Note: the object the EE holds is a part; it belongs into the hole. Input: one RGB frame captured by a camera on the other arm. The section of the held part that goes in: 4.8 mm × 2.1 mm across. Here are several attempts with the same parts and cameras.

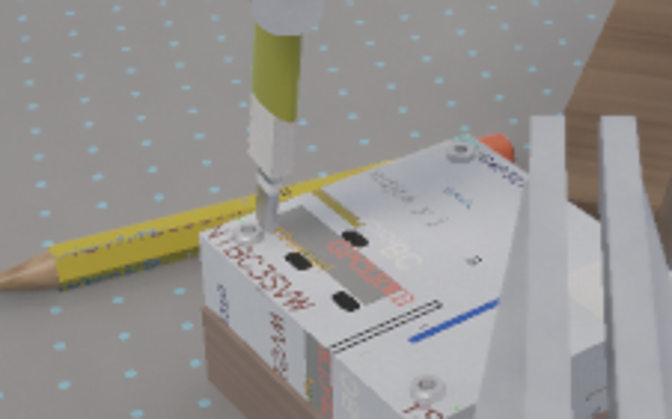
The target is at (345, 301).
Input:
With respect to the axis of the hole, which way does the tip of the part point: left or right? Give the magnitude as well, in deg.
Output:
6 degrees left
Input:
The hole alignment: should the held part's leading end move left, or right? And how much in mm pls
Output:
11.0 mm right
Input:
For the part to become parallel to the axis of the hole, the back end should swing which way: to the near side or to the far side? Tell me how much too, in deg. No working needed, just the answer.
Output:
6 degrees to the far side
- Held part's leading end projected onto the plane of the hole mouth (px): (267, 239)

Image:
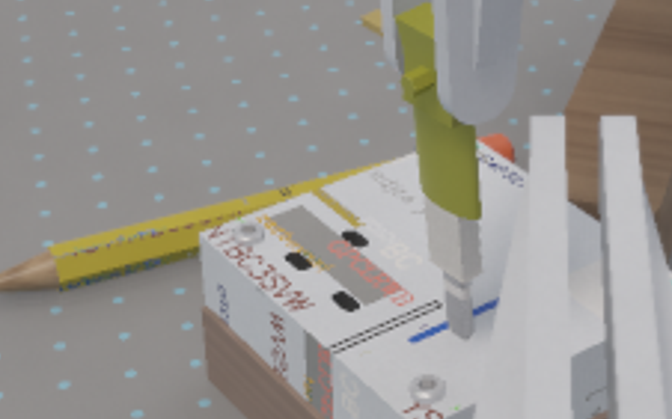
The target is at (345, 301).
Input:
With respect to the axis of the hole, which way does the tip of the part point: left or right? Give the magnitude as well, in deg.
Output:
4 degrees right
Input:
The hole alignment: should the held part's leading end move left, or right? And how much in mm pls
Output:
16.3 mm left
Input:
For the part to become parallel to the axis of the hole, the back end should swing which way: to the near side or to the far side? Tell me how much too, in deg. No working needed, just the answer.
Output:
3 degrees to the far side
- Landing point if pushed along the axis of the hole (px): (461, 334)
